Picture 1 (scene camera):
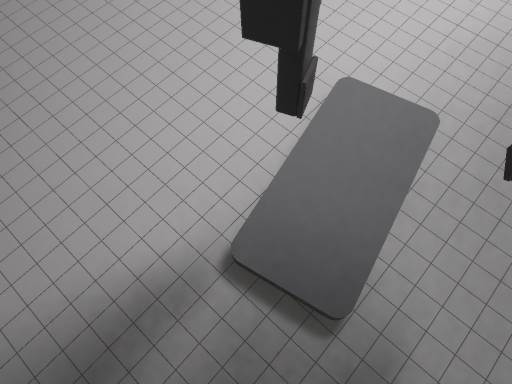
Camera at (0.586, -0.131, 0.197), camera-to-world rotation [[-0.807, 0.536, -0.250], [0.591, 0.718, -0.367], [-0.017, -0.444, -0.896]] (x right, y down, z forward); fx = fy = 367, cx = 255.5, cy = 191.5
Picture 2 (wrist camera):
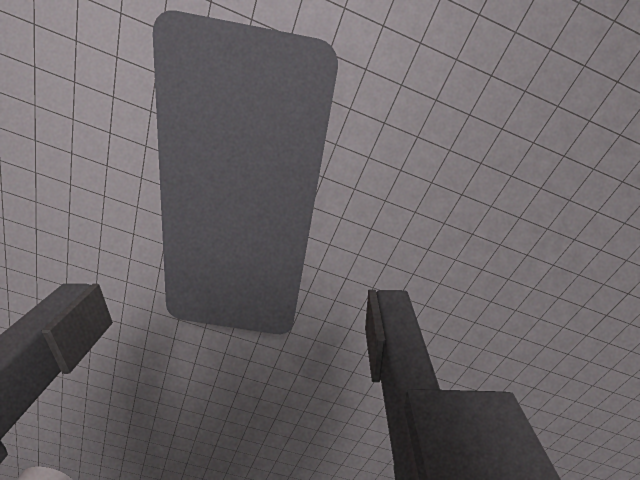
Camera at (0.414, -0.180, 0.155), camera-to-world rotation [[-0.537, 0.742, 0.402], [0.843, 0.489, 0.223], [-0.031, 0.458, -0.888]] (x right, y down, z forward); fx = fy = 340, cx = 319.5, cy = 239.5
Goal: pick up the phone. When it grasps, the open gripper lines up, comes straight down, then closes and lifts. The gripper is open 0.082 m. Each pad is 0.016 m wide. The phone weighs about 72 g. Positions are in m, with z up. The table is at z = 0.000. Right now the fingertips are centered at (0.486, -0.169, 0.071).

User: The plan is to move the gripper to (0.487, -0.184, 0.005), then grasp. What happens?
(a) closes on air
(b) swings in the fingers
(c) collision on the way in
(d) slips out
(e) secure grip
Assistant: e

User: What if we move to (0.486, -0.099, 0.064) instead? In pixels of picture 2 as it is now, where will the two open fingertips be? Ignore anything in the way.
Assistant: (296, 373) and (515, 379)

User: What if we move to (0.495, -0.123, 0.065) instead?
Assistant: (229, 364) and (451, 370)
